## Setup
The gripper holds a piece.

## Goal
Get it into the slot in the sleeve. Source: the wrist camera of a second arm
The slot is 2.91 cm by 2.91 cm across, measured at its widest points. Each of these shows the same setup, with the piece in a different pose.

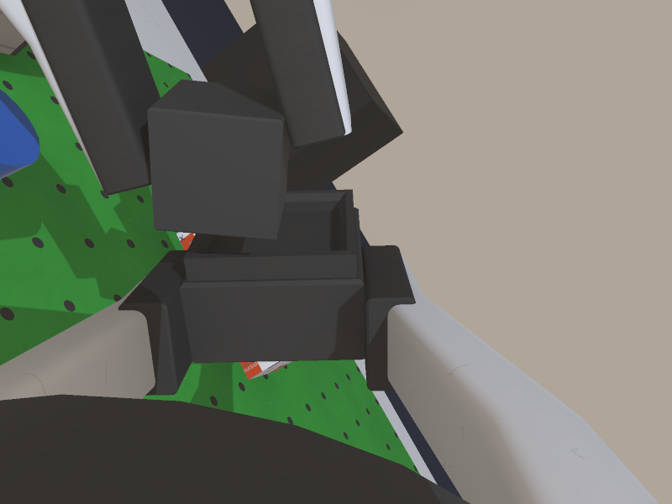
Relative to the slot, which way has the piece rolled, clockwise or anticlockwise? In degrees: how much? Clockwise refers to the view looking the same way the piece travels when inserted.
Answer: 0.0 deg

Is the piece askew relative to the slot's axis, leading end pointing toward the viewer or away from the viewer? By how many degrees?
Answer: 1.6 deg away

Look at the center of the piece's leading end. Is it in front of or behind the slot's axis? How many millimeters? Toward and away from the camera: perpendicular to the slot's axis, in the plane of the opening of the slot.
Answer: 17 mm in front
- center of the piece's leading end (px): [226, 211]
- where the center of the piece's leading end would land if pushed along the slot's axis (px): [231, 257]
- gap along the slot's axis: 11 mm

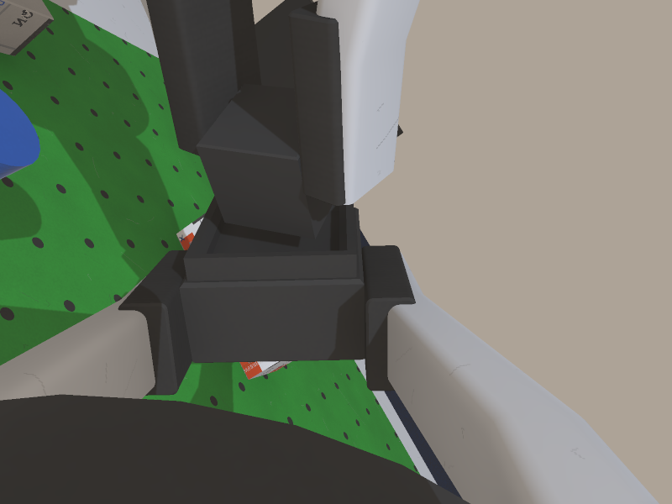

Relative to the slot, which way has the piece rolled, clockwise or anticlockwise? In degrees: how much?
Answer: 21.2 deg clockwise

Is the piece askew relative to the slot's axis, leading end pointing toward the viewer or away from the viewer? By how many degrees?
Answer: 19.4 deg away

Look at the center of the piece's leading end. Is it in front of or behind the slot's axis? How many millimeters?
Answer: 1 mm behind
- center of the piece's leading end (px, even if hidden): [288, 198]
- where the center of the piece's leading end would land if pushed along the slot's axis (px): [289, 217]
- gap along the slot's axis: 5 mm

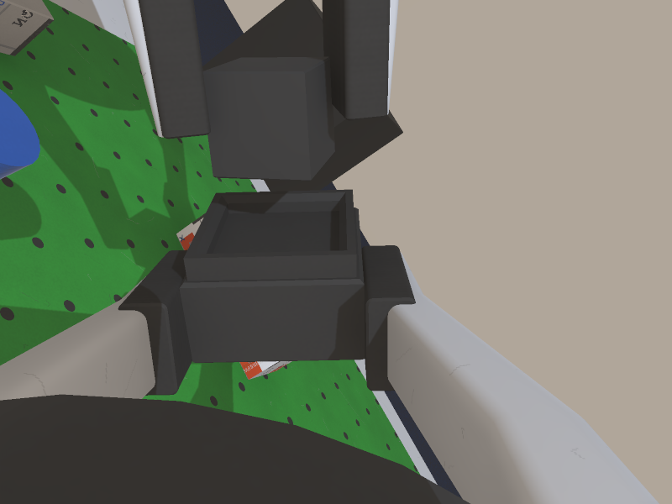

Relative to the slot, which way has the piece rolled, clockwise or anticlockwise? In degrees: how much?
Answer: 12.8 deg clockwise

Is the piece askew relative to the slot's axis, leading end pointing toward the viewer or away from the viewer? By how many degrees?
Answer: 2.6 deg toward

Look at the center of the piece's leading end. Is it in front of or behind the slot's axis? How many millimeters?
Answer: 4 mm behind
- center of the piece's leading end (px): [277, 164]
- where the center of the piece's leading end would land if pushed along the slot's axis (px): [281, 212]
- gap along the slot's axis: 12 mm

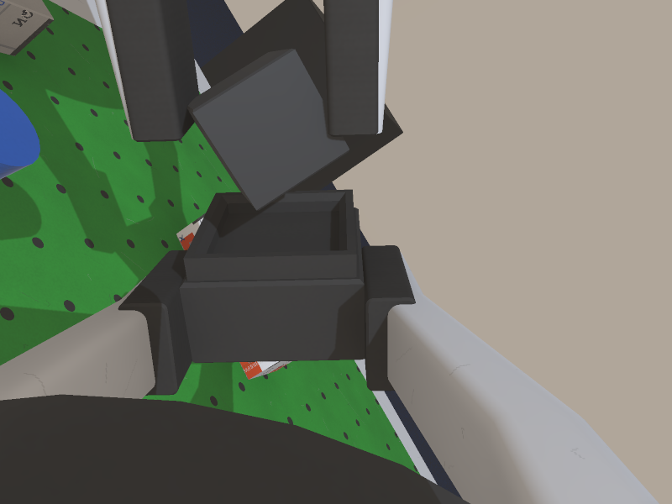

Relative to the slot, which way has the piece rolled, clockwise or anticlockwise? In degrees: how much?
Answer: 20.9 deg anticlockwise

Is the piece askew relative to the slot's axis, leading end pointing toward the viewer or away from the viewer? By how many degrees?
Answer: 3.9 deg toward

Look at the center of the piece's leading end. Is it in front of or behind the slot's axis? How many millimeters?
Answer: 6 mm in front
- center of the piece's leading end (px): [291, 172]
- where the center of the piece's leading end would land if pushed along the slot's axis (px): [295, 229]
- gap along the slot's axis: 14 mm

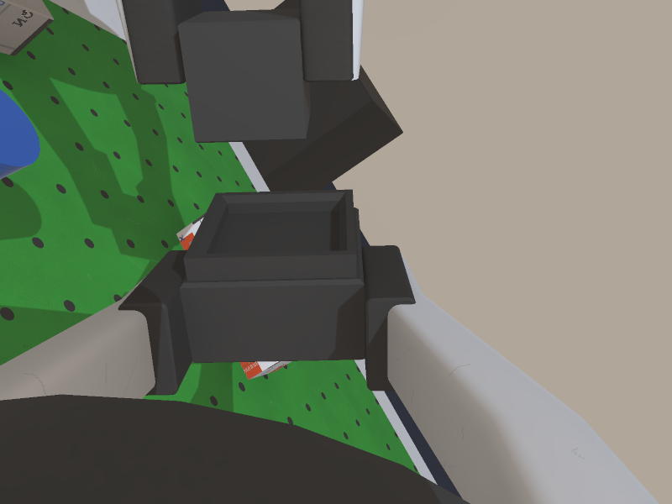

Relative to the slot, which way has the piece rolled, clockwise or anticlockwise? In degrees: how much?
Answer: 0.0 deg

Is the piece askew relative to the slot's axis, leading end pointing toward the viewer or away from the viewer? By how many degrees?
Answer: 0.3 deg toward
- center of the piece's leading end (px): [257, 126]
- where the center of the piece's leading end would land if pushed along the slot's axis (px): [266, 220]
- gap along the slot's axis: 23 mm
